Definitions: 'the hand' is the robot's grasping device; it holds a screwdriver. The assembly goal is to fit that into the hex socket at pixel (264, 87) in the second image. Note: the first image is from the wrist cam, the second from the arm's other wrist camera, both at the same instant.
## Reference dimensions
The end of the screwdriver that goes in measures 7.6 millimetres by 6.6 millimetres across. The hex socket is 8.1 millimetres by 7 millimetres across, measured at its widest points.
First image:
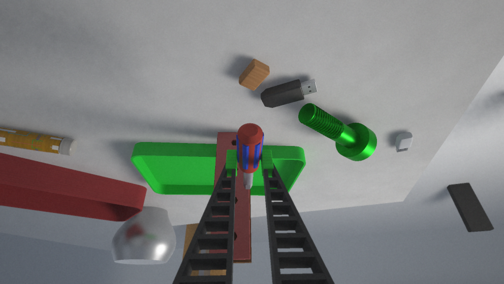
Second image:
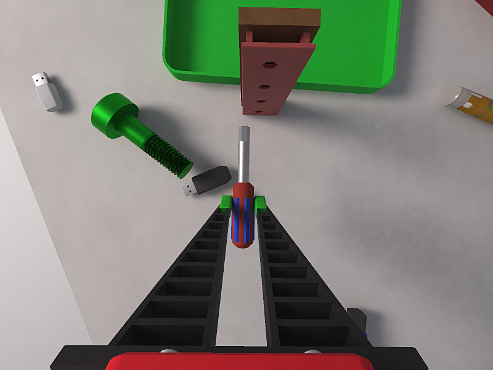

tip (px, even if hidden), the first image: [247, 185]
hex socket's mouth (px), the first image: [233, 200]
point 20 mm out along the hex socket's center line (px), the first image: [232, 192]
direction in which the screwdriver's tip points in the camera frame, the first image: [-0.03, 0.53, 0.84]
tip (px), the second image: [244, 127]
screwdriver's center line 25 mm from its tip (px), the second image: [243, 164]
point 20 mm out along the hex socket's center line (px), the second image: [263, 117]
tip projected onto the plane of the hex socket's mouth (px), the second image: [244, 88]
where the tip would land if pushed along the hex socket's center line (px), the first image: [247, 195]
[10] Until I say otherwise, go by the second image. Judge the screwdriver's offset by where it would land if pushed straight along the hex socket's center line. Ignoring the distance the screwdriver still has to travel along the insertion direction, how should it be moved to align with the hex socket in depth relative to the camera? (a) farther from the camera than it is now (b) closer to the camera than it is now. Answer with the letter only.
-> b
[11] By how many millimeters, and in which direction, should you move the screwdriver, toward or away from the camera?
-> 3.4 mm toward the camera
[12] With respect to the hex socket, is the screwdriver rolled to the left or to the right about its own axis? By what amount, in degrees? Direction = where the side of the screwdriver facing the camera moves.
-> Hard to tell from this view: somewhere between 4° left and 26° right. I'd look again from closer, or from another side.
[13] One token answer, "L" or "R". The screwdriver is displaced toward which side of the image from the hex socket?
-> L
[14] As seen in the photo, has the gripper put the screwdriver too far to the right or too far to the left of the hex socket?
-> It has put it too far to the left.
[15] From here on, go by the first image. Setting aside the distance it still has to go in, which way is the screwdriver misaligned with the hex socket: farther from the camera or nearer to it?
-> Farther
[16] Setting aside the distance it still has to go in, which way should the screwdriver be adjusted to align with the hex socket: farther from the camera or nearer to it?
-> Nearer
